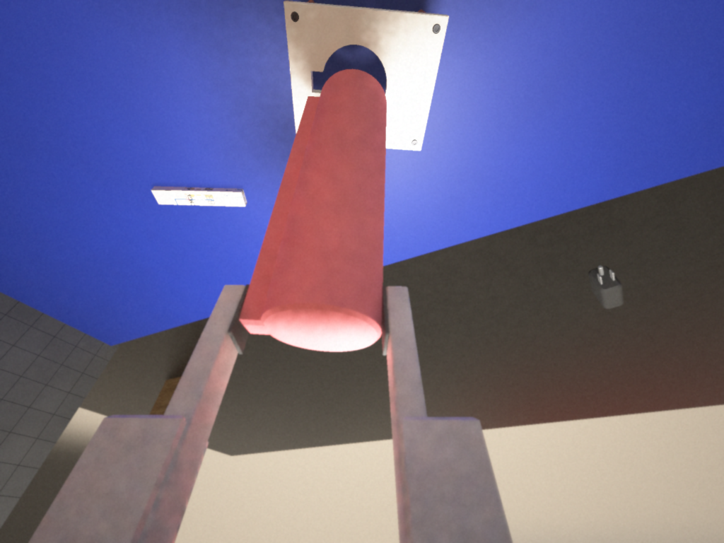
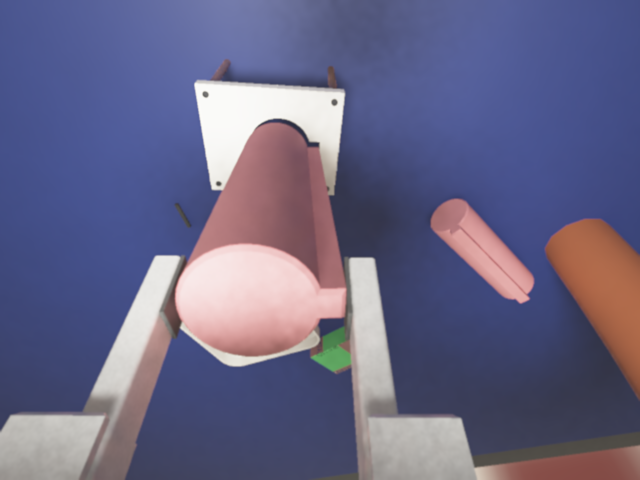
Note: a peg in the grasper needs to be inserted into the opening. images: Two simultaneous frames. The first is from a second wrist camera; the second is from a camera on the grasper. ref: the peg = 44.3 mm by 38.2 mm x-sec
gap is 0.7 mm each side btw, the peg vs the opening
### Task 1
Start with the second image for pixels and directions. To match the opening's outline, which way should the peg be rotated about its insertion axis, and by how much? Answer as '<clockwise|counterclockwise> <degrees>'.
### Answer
clockwise 3

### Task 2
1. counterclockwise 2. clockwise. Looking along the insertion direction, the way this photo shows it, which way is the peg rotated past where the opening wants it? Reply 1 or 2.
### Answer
1

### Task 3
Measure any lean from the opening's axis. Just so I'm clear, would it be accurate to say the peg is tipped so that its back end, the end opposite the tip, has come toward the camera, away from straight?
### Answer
Yes

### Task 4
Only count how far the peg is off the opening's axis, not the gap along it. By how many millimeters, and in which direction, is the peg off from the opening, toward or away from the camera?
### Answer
5.0 mm toward the camera

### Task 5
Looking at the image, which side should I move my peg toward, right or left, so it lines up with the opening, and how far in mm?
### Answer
Right, 1.2 mm

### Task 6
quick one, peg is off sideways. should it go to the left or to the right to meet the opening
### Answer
to the right
